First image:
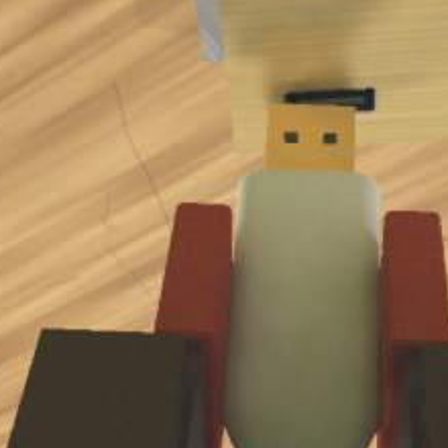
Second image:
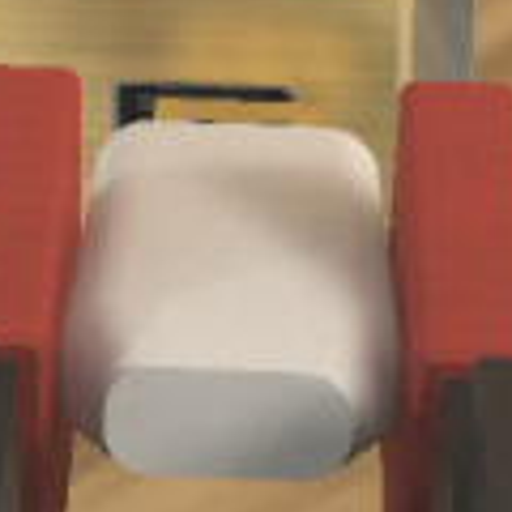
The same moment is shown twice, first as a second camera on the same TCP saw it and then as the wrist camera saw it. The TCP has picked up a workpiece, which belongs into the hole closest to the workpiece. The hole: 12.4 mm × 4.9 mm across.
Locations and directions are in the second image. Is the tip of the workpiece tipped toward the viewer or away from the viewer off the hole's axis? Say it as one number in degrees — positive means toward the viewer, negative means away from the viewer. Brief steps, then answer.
Tip at (238, 130)
50 mm back along its center line: (228, 421)
If it were straight, that would be at (132, 493)
The difference has a component of 93.5 px toward the viewer
At about 16.92 px/mm, that's 93.5 / 16.92 = 5.5 mm
Its tail end leans asin(5.5 / 50) = 6° that way, so its tip points away from the viewer
=> -6
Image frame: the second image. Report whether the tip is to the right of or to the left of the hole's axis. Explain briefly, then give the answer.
Tip at (238, 130), hole at (202, 119)
Gap along the axis ≈ 1.8 mm
Pushed straight in, it lands at (241, 121)
Its miss has a component of 37.6 px to the right
Scale that way ≈ 13.9 px/mm
Offset = 37.6 / 13.9 = 2.7 mm
=> right
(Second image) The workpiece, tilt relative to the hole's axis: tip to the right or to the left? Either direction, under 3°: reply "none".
left
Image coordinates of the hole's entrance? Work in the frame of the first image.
(330, 102)
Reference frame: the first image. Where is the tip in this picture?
(311, 112)
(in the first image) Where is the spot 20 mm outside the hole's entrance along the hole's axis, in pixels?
(343, 219)
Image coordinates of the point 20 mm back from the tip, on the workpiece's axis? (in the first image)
(307, 239)
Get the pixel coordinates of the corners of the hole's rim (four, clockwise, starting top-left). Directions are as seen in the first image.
(286, 93), (375, 87), (374, 110), (287, 116)
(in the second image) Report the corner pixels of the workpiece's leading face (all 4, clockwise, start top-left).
(155, 97), (324, 103), (321, 164), (153, 157)
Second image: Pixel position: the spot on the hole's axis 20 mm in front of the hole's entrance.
(163, 236)
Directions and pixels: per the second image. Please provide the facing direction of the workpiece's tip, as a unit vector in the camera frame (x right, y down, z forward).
[0.02, -0.20, 0.98]
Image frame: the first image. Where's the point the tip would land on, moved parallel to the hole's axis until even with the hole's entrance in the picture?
(310, 103)
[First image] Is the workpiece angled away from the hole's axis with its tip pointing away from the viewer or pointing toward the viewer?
toward
